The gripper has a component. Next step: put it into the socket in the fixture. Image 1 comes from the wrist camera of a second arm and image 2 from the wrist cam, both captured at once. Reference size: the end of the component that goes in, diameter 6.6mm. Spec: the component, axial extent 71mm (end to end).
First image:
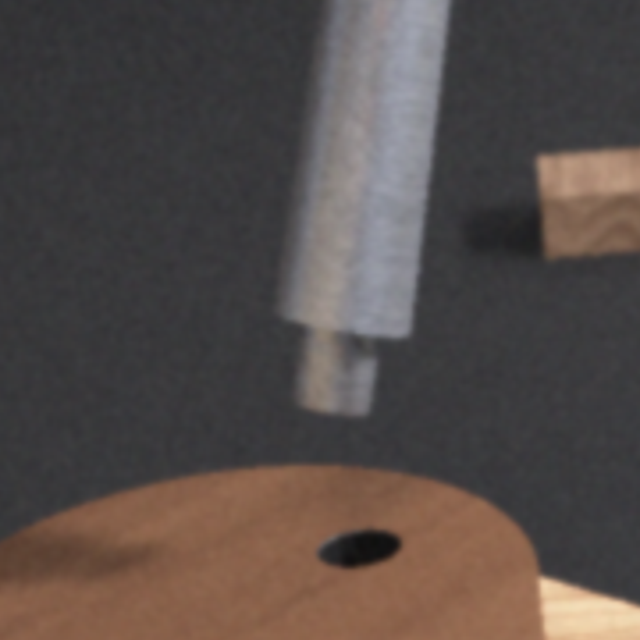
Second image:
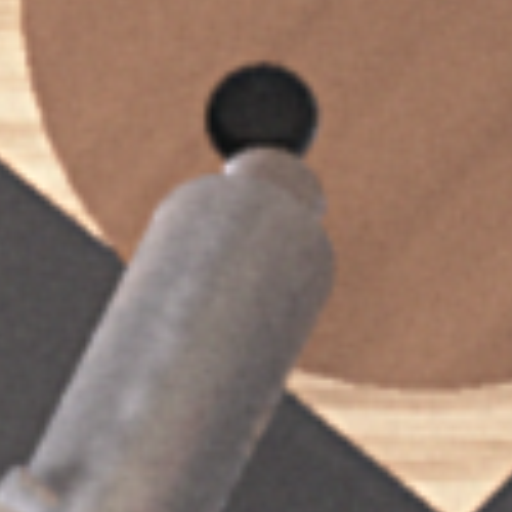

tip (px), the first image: (329, 407)
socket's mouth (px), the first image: (359, 548)
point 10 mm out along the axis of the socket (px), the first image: (343, 442)
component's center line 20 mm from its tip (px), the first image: (363, 166)
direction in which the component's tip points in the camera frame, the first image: [-0.18, 0.95, 0.26]
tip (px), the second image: (273, 193)
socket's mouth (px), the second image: (262, 119)
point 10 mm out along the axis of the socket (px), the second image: (260, 163)
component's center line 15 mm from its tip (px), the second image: (204, 332)
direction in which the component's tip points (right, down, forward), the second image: [0.34, -0.59, 0.73]
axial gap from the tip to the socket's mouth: 13 mm
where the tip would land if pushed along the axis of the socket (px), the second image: (274, 134)
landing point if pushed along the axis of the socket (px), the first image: (351, 543)
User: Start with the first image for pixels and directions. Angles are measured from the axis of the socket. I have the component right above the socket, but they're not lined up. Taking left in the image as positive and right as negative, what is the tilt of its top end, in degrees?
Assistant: -17°
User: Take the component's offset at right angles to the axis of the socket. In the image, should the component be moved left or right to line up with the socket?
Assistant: Right
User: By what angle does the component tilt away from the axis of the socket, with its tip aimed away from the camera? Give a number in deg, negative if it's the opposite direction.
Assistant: -13
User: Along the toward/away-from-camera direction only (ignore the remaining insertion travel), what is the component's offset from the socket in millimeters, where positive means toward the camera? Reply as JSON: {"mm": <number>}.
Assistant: {"mm": -1}
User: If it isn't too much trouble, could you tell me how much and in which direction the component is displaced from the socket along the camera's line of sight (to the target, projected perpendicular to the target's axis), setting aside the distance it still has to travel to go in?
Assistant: 1 mm away from the camera
